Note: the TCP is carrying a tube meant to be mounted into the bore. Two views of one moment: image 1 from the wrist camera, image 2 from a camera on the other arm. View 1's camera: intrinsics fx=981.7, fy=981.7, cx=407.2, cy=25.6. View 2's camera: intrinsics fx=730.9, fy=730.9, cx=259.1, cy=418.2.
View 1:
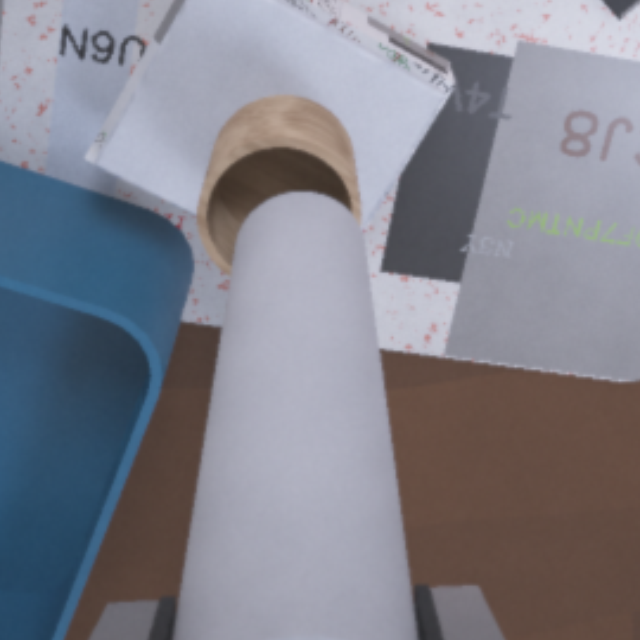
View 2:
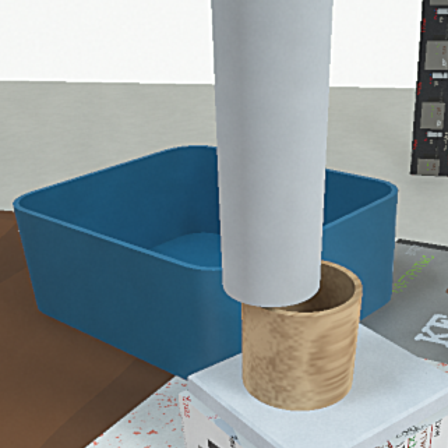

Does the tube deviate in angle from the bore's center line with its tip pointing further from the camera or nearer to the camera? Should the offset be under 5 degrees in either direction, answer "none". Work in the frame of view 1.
none
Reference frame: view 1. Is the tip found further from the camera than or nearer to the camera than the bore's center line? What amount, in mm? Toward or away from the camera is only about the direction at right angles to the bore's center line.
7.4 mm further
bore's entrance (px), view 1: [280, 215]
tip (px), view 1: [300, 252]
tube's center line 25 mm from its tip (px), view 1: [299, 314]
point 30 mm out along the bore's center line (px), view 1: [275, 283]
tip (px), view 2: [271, 282]
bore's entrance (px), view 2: [301, 285]
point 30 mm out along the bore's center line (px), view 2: [307, 179]
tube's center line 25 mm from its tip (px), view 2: [271, 194]
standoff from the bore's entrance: 1.3 mm
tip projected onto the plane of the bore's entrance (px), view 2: [271, 287]
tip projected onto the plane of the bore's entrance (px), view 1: [300, 249]
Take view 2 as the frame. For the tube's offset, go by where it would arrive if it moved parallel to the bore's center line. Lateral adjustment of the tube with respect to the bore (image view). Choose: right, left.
Right
